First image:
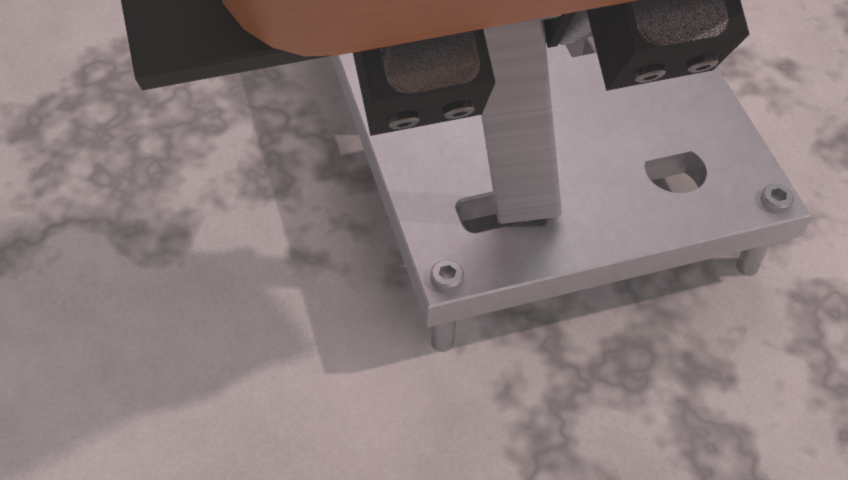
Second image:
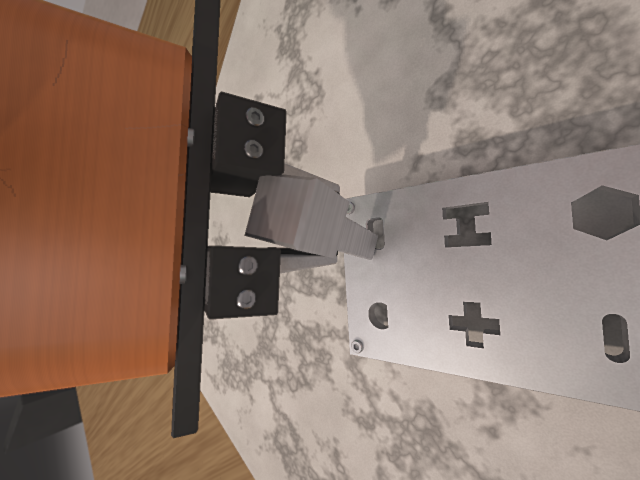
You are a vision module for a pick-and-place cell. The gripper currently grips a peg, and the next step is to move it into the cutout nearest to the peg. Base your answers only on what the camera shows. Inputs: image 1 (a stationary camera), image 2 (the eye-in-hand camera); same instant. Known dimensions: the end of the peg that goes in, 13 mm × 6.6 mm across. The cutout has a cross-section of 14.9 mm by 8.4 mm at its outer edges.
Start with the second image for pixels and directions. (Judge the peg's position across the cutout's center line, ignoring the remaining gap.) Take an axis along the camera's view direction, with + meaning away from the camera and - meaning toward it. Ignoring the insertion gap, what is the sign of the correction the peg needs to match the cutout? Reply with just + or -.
-
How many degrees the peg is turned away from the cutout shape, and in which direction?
15° clockwise
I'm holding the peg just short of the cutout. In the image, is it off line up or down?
down
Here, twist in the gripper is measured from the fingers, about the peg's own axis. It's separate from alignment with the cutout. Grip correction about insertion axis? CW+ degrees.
-11°
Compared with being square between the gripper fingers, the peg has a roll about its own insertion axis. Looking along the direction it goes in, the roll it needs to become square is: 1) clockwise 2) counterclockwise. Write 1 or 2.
2
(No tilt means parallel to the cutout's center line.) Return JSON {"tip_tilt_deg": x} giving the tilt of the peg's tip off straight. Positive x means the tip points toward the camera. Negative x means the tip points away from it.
{"tip_tilt_deg": -8}
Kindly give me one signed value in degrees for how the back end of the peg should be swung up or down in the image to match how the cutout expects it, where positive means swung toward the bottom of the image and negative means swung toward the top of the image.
+9°
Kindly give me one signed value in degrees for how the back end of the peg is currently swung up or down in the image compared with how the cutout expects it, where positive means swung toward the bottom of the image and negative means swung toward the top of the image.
-9°
